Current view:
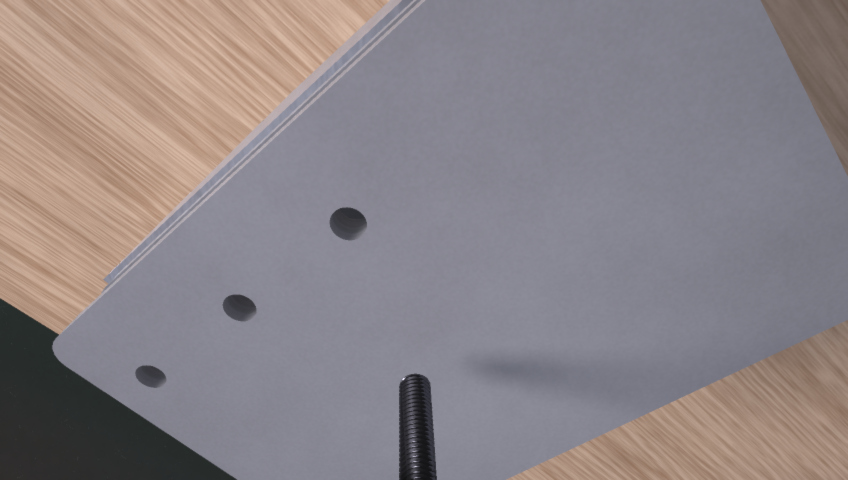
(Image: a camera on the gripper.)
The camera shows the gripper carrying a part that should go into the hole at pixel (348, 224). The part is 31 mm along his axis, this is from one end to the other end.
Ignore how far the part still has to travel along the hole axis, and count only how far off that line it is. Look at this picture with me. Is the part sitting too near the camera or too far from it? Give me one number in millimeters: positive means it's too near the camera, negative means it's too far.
-27.5 mm
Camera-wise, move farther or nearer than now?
Nearer
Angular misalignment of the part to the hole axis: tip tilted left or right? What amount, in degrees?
left, 4°
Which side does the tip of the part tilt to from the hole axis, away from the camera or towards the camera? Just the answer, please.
away
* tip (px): [414, 384]
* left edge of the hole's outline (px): [329, 220]
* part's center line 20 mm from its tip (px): [417, 476]
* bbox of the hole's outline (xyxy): [329, 207, 367, 240]
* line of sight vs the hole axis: 30°
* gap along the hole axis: 7.7 mm
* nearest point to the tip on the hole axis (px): [340, 246]
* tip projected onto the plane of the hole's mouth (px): [417, 356]
